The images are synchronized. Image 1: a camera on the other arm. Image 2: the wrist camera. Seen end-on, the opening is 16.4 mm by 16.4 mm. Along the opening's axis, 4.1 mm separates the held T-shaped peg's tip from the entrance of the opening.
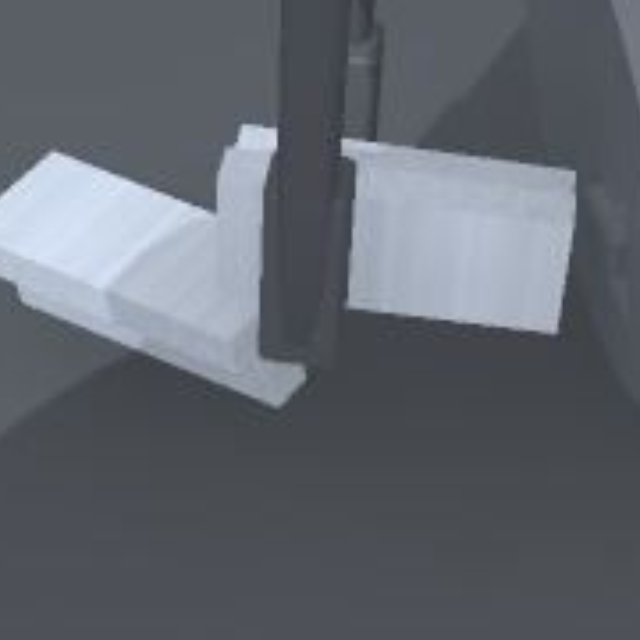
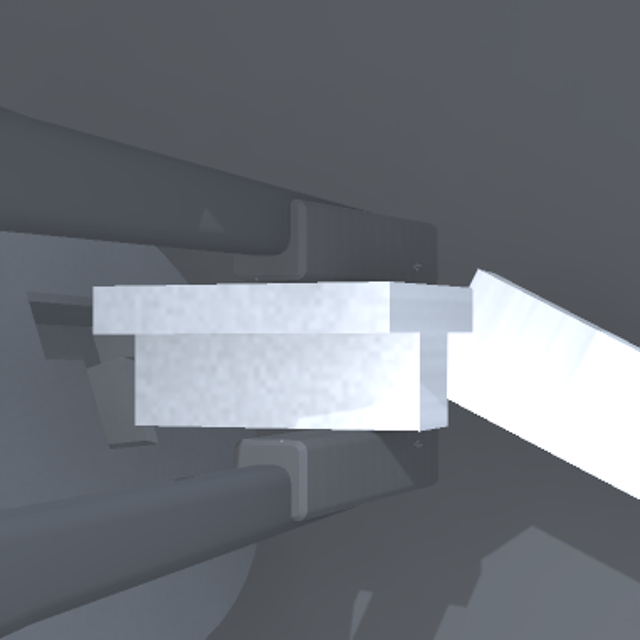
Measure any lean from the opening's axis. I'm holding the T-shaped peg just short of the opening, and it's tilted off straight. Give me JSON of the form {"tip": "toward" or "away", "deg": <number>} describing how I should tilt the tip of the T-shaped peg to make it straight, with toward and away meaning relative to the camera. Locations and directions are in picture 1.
{"tip": "away", "deg": 8}
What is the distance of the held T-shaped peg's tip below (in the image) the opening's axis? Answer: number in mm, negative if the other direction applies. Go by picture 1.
1.5
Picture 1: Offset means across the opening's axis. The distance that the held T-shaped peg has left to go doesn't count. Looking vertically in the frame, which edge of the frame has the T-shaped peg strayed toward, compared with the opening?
The bottom edge
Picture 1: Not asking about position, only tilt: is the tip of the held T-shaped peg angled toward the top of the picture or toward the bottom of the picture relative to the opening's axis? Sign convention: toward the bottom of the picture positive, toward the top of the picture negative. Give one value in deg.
19
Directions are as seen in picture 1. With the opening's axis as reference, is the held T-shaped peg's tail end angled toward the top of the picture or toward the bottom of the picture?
Up
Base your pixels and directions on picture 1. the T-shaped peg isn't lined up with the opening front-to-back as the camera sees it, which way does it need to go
forward, toward the camera
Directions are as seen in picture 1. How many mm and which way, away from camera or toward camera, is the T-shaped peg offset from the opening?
0.7 mm away from the camera.
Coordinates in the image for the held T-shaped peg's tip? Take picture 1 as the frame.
[569, 234]
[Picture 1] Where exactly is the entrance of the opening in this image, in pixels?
[603, 213]
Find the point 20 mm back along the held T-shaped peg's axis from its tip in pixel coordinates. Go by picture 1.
[382, 208]
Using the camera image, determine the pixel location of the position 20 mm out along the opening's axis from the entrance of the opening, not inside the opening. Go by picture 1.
[421, 250]
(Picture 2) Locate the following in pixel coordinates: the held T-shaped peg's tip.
[154, 356]
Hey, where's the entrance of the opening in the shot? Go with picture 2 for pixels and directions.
[113, 371]
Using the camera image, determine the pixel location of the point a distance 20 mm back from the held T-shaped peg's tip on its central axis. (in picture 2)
[305, 356]
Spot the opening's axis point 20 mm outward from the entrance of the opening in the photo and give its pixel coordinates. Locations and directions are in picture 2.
[275, 315]
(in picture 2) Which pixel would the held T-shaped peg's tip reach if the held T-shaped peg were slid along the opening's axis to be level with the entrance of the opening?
[122, 367]
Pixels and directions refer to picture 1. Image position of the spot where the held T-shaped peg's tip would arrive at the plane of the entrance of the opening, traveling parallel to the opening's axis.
[605, 226]
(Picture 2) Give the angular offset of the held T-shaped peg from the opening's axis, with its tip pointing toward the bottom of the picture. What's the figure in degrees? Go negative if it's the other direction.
-16
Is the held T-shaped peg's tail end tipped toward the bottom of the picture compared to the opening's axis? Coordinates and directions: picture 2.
Yes
